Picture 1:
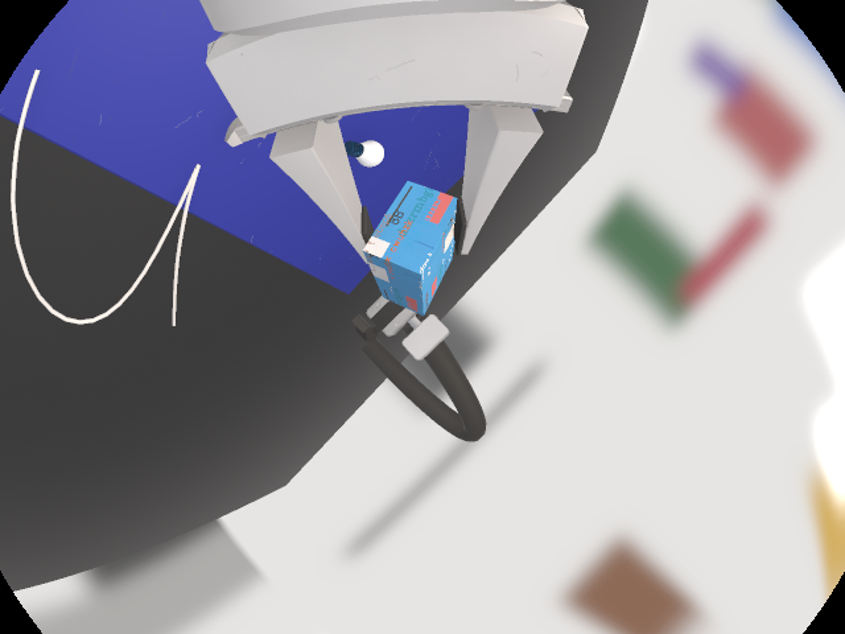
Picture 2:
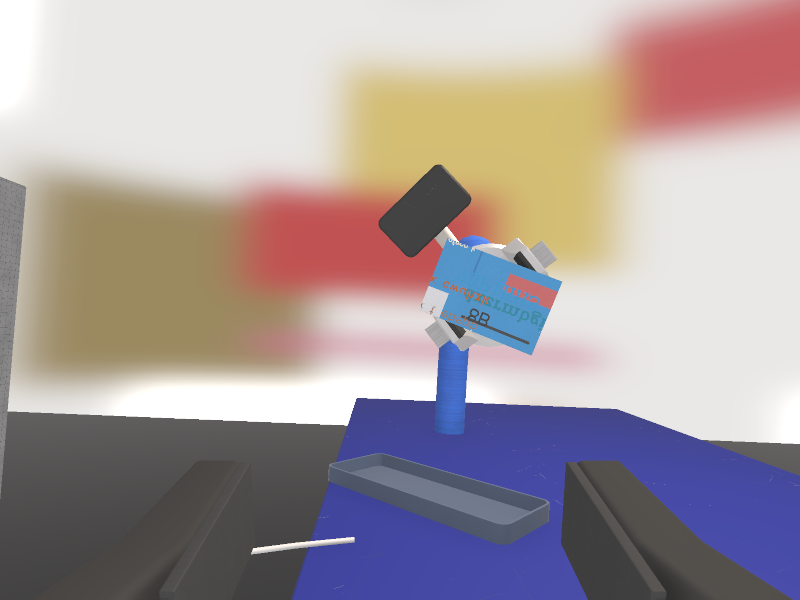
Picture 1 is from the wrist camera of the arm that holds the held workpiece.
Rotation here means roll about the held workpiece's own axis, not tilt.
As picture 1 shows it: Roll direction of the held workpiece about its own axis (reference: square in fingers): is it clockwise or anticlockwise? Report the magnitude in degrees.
clockwise, 31 degrees
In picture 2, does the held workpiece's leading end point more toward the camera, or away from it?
toward
